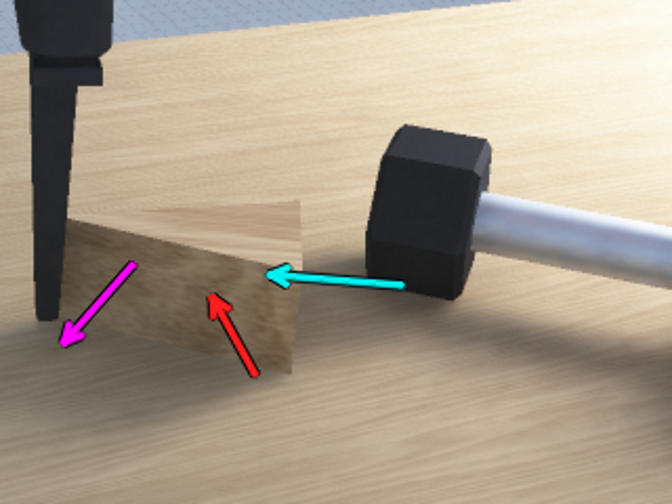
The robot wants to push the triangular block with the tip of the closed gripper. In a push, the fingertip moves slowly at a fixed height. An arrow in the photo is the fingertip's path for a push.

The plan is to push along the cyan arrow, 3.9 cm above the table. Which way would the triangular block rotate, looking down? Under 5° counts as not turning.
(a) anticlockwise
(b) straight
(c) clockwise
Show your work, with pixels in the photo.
The push goes from [401, 285] to [270, 274].
In the photo, it goes mostly left.
The center of mass is at [215, 279]. Projected to the push's height, it's at [218, 238].
The push's line passes below the center of mass.
Pushing left, below the center of mass, turns it clockwise.
Answer: c
